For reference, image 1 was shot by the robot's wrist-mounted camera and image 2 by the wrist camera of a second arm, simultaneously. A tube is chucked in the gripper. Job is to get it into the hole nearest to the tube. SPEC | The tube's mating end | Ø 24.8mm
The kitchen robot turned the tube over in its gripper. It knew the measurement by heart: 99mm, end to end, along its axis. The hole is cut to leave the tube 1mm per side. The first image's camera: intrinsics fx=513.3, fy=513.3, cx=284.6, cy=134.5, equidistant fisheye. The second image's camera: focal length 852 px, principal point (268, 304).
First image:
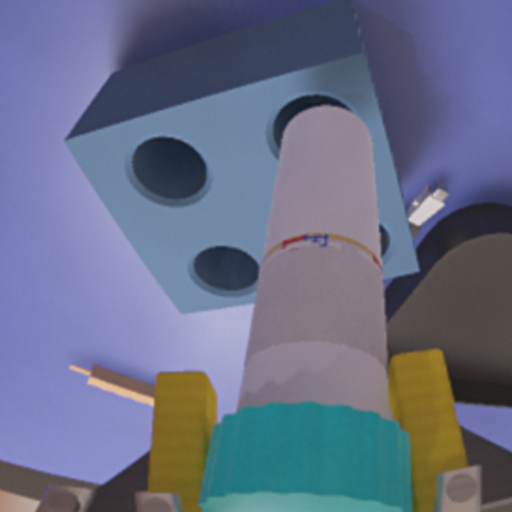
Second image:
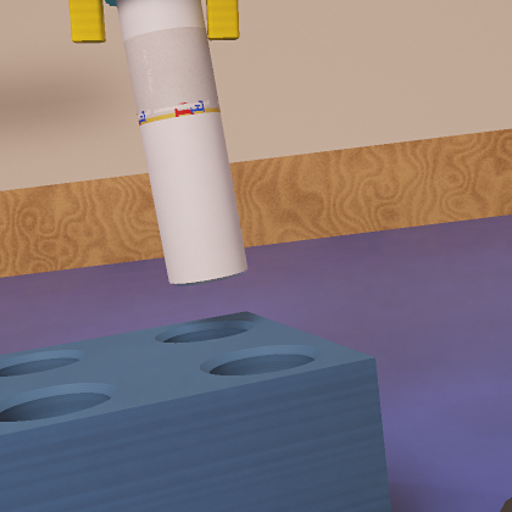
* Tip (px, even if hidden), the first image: (327, 143)
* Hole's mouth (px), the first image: (315, 135)
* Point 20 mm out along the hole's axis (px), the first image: (315, 174)
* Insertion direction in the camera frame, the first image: [0.04, -0.54, 0.84]
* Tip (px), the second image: (209, 278)
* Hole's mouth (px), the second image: (205, 331)
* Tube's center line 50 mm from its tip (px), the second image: (179, 116)
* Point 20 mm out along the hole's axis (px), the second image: (196, 266)
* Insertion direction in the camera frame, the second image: [0.12, 0.98, 0.16]
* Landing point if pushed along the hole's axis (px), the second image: (215, 325)
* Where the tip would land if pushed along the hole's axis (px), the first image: (325, 115)
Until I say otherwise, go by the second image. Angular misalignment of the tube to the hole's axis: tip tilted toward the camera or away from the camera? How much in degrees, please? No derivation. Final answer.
Toward, 0.3°
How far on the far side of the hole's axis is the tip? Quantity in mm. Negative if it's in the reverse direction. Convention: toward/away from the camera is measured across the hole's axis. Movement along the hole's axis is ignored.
+7
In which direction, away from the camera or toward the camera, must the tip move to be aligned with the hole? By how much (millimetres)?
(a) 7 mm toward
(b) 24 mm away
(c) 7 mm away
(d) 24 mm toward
a
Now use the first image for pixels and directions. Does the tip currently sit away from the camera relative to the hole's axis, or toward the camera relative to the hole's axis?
Toward
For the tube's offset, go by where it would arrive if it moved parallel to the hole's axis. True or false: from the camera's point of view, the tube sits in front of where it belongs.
True
